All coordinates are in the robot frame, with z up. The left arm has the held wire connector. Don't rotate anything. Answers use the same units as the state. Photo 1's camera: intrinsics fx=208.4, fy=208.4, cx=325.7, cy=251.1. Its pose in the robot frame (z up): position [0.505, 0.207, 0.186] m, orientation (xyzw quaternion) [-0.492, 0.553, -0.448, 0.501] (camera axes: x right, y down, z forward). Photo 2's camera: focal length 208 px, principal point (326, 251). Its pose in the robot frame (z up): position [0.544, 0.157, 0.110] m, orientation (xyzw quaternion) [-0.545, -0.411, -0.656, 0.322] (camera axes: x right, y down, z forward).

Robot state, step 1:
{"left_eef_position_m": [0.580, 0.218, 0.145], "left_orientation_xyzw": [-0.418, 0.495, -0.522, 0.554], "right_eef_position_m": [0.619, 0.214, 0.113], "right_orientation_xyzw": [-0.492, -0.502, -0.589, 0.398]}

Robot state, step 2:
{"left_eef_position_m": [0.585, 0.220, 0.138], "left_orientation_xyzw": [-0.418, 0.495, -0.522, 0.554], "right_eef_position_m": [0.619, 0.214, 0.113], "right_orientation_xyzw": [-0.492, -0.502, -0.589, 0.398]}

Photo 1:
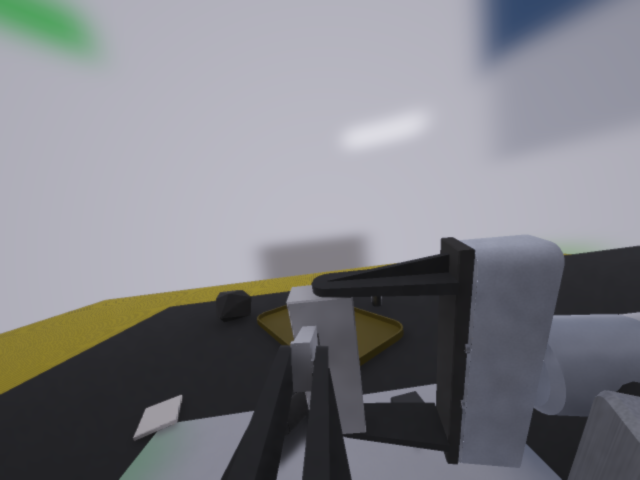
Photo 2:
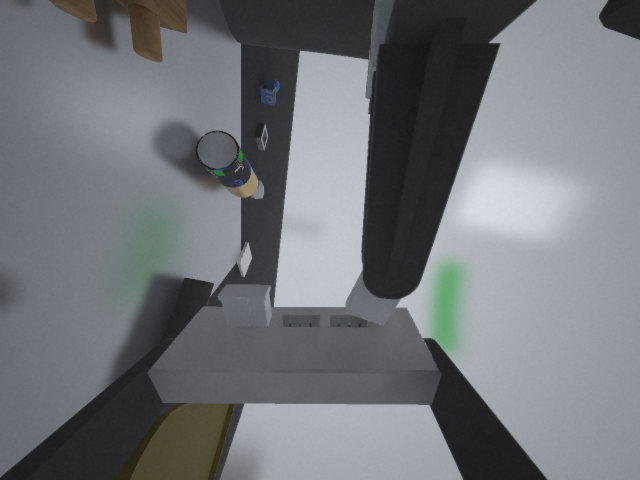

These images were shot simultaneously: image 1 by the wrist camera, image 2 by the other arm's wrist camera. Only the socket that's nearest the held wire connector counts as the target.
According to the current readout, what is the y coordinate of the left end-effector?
0.220 m

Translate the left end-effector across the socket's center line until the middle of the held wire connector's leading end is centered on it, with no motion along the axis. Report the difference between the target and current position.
[0.001, 0.000, -0.005]

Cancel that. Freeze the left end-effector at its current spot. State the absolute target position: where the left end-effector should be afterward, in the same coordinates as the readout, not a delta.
[0.585, 0.220, 0.138]

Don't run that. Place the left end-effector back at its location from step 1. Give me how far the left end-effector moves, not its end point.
[-0.005, -0.002, 0.007]
